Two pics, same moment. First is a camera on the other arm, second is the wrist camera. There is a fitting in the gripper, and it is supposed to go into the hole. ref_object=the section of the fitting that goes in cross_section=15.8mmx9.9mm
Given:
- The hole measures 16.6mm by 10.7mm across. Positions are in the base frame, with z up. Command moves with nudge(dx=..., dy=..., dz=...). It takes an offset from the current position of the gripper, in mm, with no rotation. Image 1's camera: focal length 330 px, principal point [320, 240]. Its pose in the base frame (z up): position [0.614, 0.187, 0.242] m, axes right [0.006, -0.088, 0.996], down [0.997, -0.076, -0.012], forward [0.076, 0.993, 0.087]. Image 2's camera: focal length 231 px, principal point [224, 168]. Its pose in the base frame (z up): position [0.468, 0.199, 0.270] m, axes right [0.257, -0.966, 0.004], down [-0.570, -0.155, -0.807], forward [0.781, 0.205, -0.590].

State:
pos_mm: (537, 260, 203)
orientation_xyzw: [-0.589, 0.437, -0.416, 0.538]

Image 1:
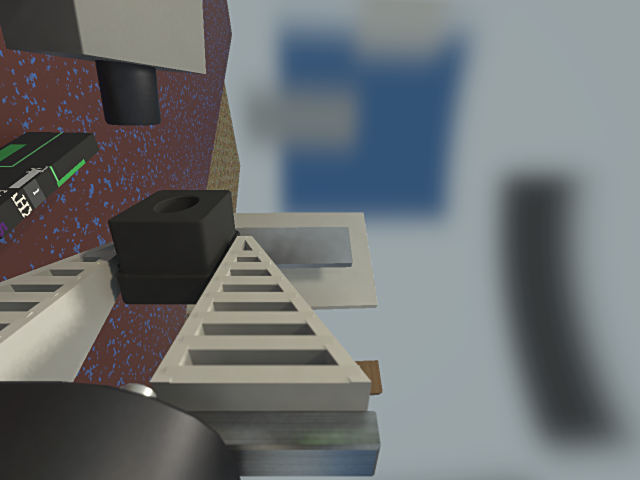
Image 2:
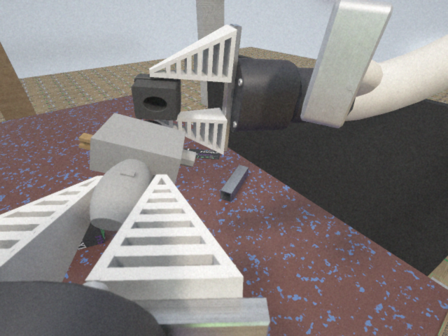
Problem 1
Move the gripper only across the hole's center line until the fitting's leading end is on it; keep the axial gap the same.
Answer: nudge(dx=0, dy=1, dz=7)

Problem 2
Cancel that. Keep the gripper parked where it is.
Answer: nudge(dx=0, dy=0, dz=0)
